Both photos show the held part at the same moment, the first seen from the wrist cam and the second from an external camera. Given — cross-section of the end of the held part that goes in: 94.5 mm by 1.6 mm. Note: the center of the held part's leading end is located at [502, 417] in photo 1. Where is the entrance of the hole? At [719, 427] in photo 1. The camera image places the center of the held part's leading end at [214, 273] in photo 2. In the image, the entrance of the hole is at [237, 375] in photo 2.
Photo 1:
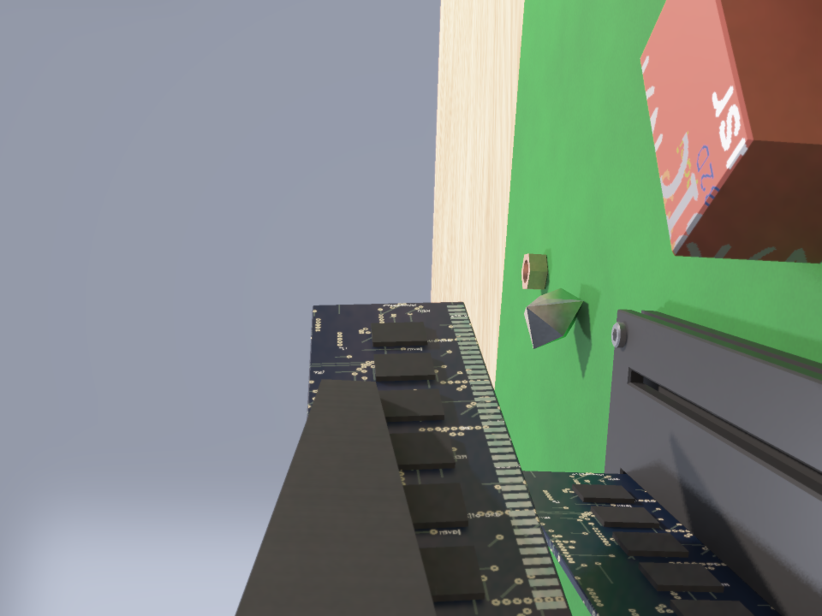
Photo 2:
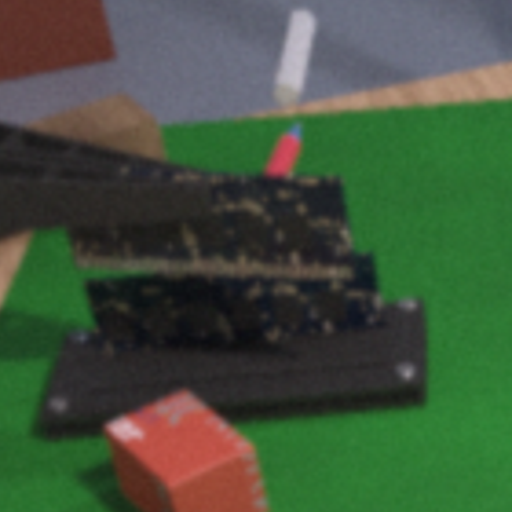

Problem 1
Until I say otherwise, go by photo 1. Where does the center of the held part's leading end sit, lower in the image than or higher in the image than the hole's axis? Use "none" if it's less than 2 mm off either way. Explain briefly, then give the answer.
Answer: Leading end at [502, 417], hole at [719, 427]
Gap along the axis ≈ 37.6 mm
Pushed straight in, it lands at [719, 425]
Its miss has a component of 2.8 px up in the image
Scale that way ≈ 5.89 px/mm
Offset = 2.8 / 5.89 = 0.5 mm
Answer: none
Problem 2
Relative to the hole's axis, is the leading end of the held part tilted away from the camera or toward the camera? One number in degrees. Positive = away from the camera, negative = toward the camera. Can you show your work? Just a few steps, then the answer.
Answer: Leading end at [502, 417]
10 mm back along its center line: [443, 419]
If it were straight, that would be at [443, 414]
The difference has a component of 0.1 px away from the camera
At about 0.75 px/mm, that's 0.1 / 0.75 = 0.1 mm
Its rear end leans asin(0.1 / 10) = 1° that way, so its leading end points toward the camera
Answer: -1
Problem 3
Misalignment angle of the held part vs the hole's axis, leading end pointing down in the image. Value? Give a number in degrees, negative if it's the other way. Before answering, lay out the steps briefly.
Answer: Leading end at [502, 417]
10 mm back along its center line: [443, 419]
If it were straight, that would be at [443, 414]
The difference has a component of 4.3 px down in the image
At about 6.04 px/mm, that's 4.3 / 6.04 = 0.7 mm
Its rear end leans asin(0.7 / 10) = 4° that way, so its leading end points up in the image
Answer: -4
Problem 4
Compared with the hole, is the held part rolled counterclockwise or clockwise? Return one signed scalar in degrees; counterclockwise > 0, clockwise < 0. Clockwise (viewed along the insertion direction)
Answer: -17
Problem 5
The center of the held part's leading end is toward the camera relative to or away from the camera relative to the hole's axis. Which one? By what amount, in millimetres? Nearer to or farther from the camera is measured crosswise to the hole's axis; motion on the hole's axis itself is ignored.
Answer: 0.0 mm
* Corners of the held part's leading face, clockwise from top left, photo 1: [465, 306], [568, 602], [567, 612], [465, 312]
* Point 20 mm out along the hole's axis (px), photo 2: [225, 321]
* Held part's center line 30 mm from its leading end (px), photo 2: [194, 180]
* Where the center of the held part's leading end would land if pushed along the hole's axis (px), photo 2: [237, 376]
